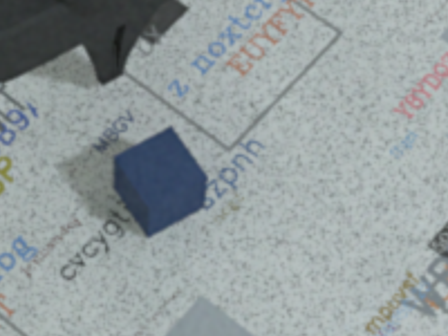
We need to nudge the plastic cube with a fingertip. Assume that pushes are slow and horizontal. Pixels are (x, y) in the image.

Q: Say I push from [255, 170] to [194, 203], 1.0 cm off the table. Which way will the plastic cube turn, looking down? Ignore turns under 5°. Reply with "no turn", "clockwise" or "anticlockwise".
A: clockwise
